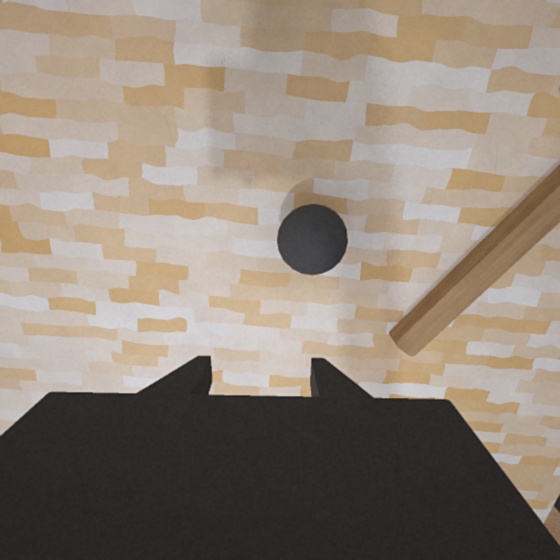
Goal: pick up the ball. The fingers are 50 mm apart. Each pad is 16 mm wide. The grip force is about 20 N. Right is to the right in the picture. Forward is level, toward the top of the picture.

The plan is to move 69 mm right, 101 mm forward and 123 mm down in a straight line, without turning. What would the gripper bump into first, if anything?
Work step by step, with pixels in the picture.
Path of the gripper's tip: [261, 369] to [356, 165]
Height above the table: 174 mm to 51 mm
Nothing is in the way.
Answer: Nothing
